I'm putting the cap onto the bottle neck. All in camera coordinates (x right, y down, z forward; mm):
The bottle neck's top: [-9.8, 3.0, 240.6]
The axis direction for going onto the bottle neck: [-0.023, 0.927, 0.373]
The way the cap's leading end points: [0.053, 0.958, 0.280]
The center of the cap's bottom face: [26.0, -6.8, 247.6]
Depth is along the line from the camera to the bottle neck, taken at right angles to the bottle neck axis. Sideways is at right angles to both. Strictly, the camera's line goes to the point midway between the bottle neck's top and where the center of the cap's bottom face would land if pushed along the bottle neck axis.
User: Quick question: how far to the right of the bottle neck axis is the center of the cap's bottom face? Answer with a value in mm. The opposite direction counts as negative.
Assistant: 35.2

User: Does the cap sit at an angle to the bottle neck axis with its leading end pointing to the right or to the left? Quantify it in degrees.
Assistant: Right, 4.6°

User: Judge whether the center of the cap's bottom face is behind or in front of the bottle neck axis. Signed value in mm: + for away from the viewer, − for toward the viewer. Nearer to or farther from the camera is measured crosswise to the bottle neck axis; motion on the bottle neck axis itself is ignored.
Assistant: 11.7

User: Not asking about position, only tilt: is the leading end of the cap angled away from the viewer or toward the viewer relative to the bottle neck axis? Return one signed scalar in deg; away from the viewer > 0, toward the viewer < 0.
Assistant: -5.4
